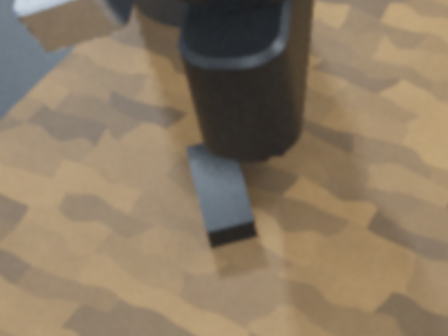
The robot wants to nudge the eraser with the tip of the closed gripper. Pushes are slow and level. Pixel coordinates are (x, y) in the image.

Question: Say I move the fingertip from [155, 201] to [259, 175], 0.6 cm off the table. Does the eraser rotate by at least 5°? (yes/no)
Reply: yes
